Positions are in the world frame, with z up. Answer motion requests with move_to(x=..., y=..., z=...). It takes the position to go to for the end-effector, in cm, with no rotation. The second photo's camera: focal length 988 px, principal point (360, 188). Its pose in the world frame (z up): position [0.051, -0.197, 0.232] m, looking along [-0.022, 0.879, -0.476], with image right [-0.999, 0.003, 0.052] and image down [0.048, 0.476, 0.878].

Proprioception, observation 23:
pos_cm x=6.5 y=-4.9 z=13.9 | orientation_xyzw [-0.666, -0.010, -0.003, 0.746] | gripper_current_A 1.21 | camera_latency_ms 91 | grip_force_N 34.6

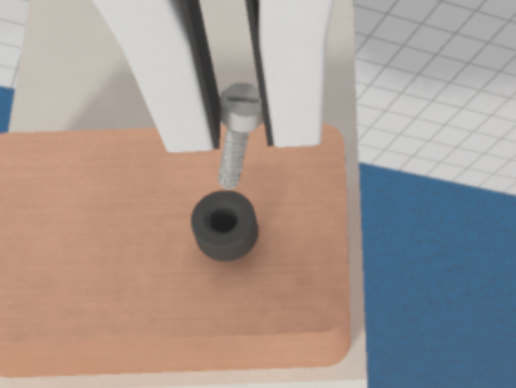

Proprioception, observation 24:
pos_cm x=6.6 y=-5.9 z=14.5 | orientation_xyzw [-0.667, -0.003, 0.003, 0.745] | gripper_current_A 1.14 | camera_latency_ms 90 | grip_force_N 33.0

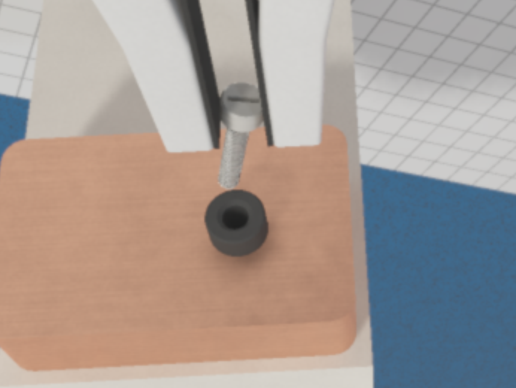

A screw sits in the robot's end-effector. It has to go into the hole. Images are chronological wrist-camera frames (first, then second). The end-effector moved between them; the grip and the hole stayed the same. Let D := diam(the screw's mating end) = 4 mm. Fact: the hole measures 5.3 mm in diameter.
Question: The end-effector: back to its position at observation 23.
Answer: move_to(x=6.5, y=-4.9, z=13.9)

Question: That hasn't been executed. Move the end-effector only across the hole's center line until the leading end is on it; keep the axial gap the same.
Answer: move_to(x=6.7, y=-5.9, z=14.4)

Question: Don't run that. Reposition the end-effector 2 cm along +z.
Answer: move_to(x=6.6, y=-5.9, z=16.5)
